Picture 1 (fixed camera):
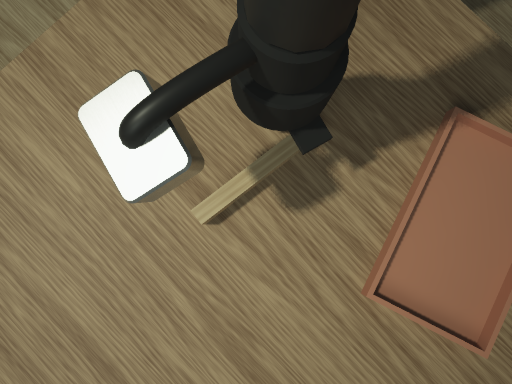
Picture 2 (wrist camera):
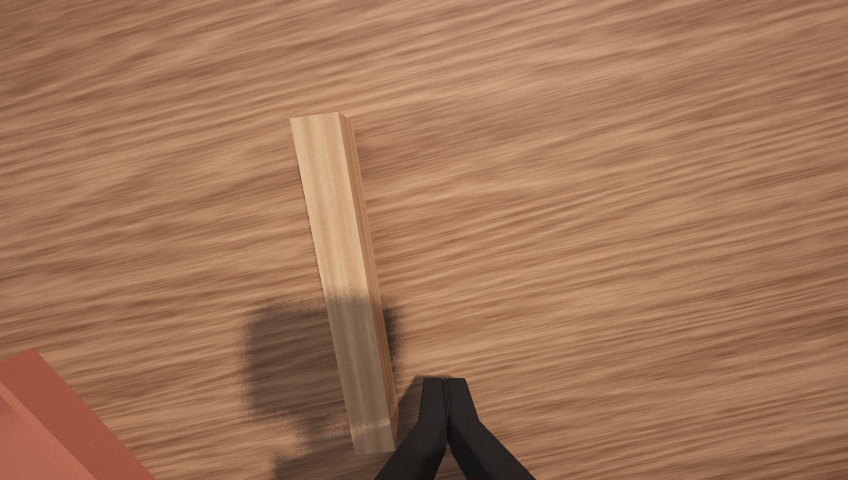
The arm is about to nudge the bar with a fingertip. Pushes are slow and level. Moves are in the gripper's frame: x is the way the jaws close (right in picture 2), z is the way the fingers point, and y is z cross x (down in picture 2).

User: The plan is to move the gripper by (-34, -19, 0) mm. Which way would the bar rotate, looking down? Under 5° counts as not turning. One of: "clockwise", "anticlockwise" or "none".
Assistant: clockwise

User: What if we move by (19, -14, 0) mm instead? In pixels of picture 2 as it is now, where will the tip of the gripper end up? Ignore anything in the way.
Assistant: (492, 363)
